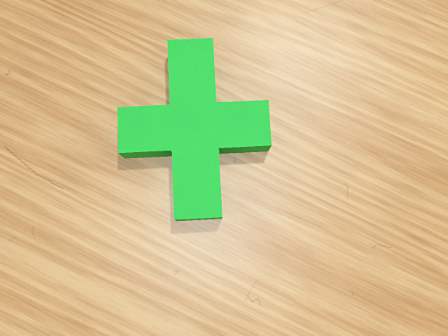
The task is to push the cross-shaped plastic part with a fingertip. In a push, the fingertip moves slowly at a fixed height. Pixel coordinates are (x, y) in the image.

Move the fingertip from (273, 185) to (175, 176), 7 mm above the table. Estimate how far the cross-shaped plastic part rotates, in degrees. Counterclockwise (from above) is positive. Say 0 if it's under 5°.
-32
